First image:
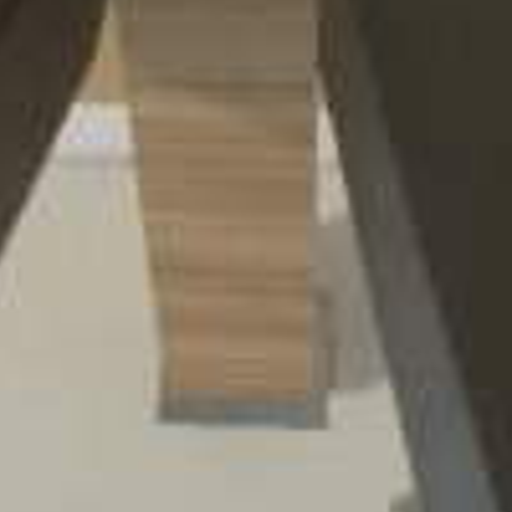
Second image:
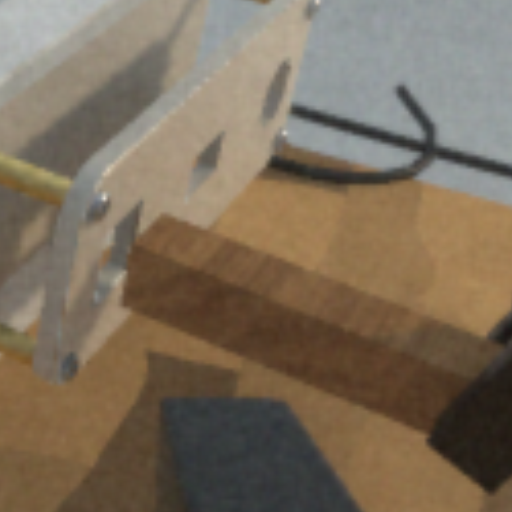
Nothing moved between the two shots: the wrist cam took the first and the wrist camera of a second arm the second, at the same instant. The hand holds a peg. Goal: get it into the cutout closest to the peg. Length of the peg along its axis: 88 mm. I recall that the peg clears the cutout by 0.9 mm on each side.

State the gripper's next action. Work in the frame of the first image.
It's lined up and straight, so push it straight in.
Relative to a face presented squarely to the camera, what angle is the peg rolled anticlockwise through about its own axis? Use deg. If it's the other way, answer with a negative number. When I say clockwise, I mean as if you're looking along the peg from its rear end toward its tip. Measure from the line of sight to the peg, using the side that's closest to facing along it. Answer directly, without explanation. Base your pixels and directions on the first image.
-5
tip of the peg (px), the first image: x=242, y=337
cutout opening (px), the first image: x=247, y=351
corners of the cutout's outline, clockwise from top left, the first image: x=173, y=282, x=328, y=286, x=326, y=423, x=163, y=418
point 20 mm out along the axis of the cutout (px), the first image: x=240, y=247
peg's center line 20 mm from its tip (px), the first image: x=236, y=227
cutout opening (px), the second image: x=118, y=253
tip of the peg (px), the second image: x=141, y=258
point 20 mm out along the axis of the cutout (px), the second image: x=222, y=295
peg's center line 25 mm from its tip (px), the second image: x=273, y=312
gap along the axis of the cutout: 4.3 mm
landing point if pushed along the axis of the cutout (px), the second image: x=119, y=249
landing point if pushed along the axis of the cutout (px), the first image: x=244, y=357
